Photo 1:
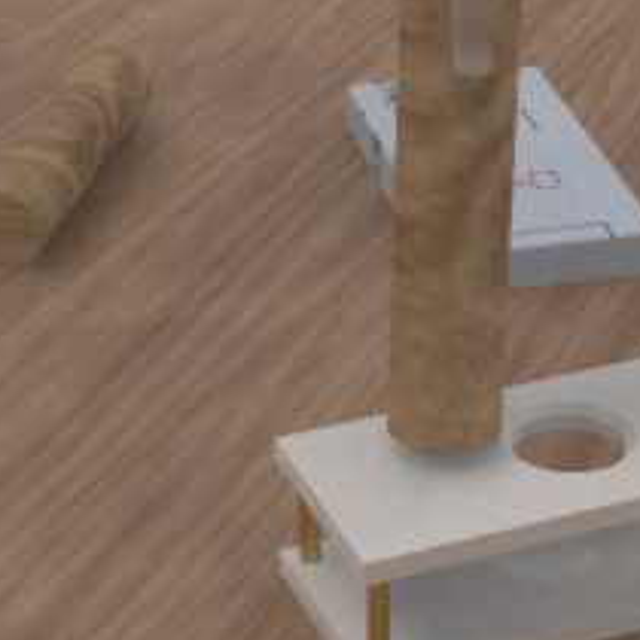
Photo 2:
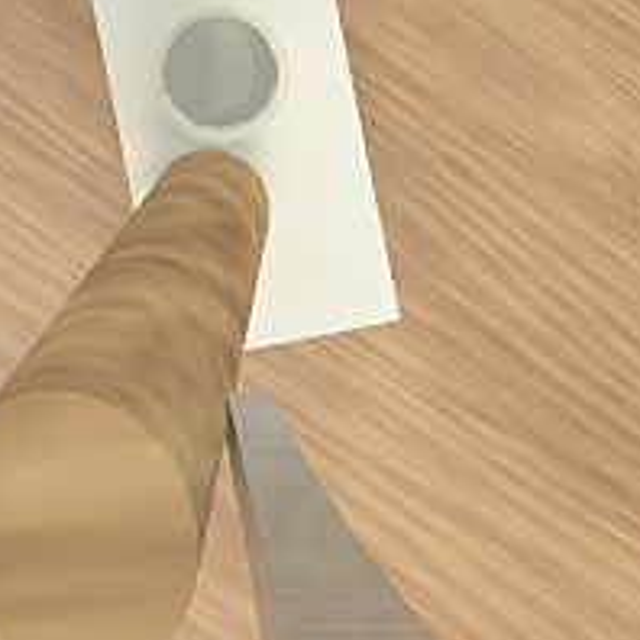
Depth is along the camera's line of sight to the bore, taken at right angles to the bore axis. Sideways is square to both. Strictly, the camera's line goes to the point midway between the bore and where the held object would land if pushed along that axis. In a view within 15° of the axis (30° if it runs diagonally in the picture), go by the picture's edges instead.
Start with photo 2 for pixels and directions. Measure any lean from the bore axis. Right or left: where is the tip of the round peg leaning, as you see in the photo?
right

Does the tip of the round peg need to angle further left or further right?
Further left

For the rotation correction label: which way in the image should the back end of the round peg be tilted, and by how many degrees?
Right, 11°

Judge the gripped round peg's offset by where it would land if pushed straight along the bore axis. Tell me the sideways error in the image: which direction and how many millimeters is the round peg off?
Left, 12.5 mm

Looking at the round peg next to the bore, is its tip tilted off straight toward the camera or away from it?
Its tip is tilted off away from the camera.

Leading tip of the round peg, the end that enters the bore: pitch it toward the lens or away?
Toward the lens

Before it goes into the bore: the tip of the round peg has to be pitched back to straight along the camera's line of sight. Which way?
Toward the lens

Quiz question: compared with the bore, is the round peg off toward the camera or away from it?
Away from it
